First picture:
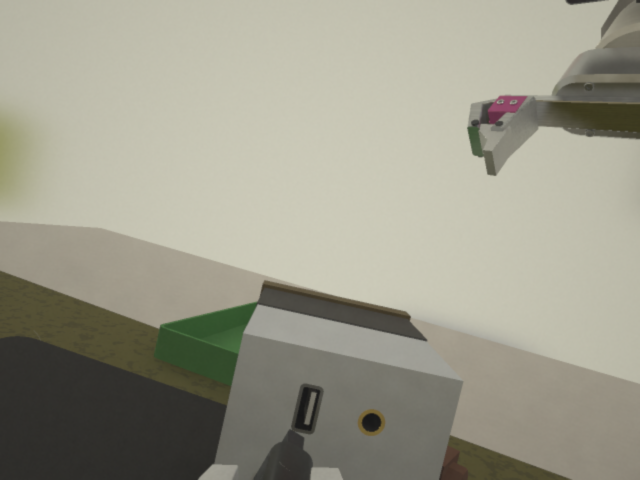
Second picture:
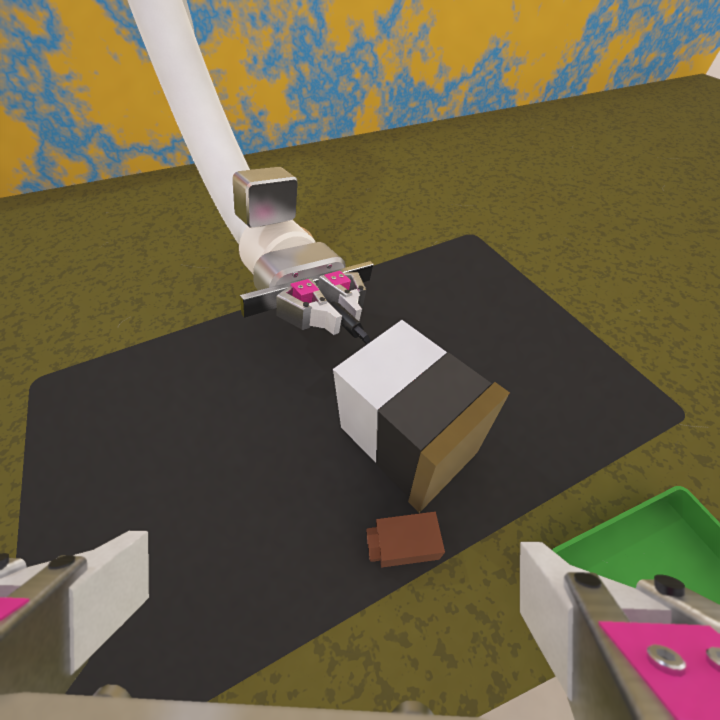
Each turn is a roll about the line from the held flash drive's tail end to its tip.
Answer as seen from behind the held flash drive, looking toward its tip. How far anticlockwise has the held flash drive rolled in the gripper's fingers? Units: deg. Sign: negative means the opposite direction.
-31
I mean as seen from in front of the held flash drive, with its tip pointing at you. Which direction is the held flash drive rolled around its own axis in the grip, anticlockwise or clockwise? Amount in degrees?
Anticlockwise, 31 degrees
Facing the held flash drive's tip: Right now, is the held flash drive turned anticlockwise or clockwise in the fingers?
Anticlockwise
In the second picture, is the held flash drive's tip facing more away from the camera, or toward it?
Toward
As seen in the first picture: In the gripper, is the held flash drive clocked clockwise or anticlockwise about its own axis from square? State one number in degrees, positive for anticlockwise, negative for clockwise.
-31
